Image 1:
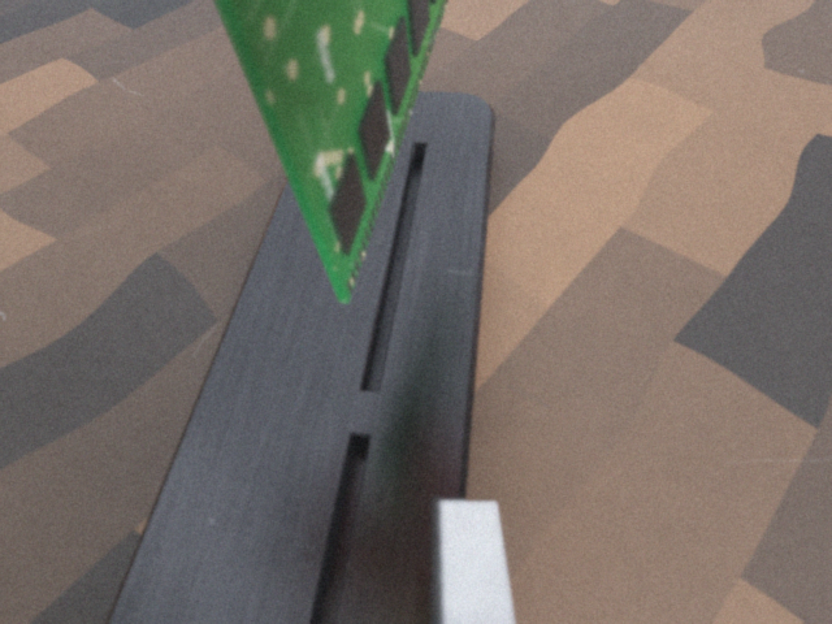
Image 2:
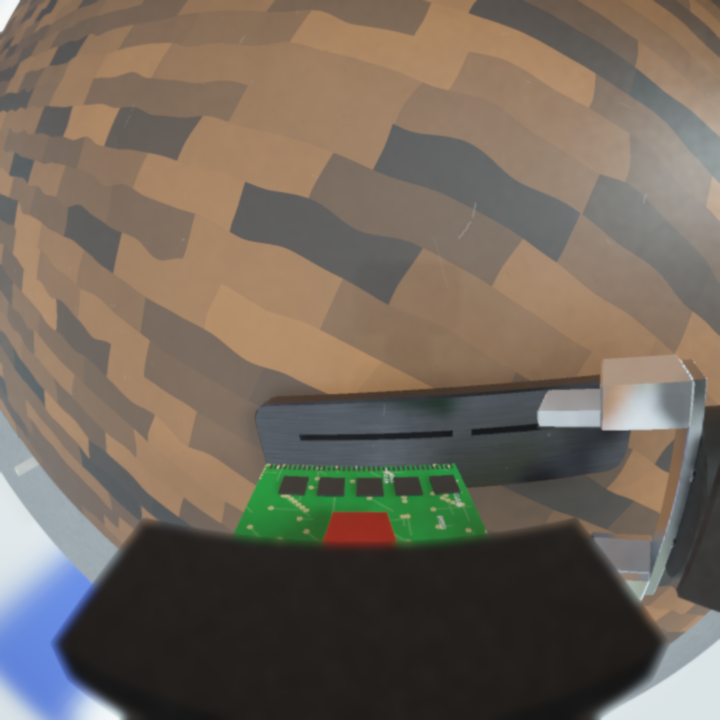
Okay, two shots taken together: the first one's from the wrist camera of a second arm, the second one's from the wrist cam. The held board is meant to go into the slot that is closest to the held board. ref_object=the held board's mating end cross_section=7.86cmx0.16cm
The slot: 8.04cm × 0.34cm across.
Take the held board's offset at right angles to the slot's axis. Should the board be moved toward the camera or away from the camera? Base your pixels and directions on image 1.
away from the camera

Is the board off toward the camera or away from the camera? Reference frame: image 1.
toward the camera

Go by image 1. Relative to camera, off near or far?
Near

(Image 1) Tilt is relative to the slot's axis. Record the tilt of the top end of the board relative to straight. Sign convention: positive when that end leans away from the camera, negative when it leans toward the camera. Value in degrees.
-12°

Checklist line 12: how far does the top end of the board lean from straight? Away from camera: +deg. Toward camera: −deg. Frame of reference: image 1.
-12°

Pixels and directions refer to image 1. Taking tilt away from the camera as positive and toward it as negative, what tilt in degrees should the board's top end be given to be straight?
+12°

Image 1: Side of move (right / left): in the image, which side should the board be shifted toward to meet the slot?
Left

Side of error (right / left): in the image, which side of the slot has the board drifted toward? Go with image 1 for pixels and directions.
Right

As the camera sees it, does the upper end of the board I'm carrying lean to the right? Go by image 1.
No

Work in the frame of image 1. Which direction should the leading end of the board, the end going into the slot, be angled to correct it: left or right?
left

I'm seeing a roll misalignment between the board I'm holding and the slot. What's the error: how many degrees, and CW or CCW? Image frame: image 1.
7° CW
